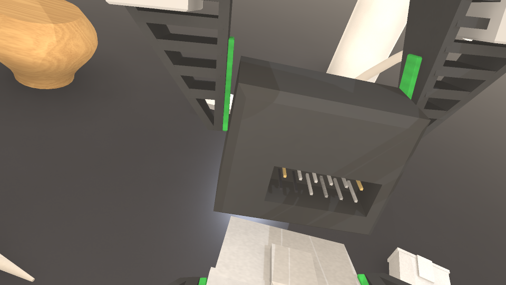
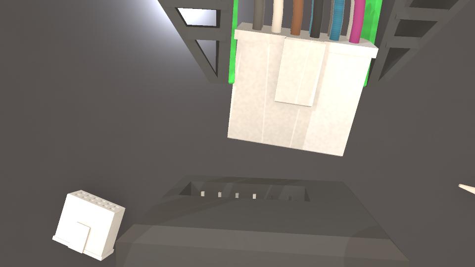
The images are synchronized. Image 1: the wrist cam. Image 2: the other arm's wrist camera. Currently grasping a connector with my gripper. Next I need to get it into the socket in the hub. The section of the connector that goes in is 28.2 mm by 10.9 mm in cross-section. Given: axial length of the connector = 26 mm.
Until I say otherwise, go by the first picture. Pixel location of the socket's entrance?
(322, 192)
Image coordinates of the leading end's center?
(281, 249)
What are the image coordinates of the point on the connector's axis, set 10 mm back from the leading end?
(282, 271)
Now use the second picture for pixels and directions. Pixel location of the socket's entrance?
(245, 190)
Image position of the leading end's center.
(284, 137)
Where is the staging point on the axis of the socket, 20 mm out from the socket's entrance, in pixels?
(246, 104)
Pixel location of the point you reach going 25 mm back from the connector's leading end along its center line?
(303, 39)
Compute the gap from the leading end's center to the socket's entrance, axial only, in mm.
11.3 mm
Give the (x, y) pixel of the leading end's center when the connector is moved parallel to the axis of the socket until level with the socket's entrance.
(282, 180)
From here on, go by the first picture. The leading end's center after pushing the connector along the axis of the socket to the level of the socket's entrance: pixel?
(278, 217)
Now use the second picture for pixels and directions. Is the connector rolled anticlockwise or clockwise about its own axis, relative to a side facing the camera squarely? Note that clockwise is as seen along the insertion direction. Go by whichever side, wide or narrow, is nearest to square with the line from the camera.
anticlockwise
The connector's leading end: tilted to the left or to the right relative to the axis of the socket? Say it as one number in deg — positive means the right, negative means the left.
-7
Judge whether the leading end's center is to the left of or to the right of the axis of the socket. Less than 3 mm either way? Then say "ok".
right
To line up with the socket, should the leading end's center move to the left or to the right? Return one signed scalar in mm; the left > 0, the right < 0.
+9.2
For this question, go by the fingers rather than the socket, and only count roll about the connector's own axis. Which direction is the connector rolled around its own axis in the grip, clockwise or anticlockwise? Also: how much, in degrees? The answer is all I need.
clockwise, 15 deg
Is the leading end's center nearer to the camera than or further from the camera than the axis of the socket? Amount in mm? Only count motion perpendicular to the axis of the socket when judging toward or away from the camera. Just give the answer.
further, 10.6 mm
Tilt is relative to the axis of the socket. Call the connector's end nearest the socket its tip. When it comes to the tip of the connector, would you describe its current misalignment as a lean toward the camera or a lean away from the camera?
Away
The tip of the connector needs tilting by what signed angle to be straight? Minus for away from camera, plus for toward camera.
+19°
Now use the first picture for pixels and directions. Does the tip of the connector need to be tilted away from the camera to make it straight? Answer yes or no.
no
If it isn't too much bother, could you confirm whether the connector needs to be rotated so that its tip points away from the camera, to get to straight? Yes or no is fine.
No
